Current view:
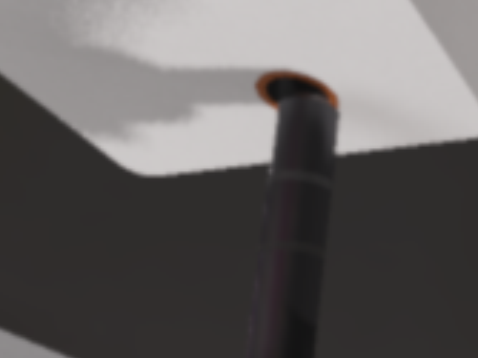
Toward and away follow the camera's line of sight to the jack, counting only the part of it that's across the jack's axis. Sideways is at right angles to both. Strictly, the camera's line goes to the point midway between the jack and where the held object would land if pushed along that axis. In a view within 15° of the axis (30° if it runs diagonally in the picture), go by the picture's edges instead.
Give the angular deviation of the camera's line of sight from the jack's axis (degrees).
56

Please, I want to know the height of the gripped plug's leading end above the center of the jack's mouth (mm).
1.7

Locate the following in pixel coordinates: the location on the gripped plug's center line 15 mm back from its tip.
[294, 234]

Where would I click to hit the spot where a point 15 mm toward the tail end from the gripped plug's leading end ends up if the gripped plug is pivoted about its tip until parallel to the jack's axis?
[281, 221]

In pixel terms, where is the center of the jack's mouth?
[297, 95]

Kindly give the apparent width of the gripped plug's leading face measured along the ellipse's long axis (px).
44

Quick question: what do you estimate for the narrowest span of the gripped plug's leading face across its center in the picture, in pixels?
15

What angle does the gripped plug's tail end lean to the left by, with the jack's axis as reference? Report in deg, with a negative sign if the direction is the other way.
-6

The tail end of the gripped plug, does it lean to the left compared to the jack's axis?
No

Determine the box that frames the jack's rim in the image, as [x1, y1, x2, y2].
[265, 76, 329, 114]

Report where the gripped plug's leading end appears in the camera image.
[310, 101]

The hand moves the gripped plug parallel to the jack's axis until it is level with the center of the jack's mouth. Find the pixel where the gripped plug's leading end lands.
[313, 89]

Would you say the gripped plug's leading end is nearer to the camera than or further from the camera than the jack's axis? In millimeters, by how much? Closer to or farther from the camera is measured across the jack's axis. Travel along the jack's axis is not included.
2.0 mm nearer

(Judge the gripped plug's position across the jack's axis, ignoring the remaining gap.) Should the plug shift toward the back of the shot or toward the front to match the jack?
Toward the back

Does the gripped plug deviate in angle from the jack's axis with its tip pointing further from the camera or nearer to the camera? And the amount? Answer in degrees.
12 degrees nearer

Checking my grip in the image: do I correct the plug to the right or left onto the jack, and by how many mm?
Left, 1.4 mm

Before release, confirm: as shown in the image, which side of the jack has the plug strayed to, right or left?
Right
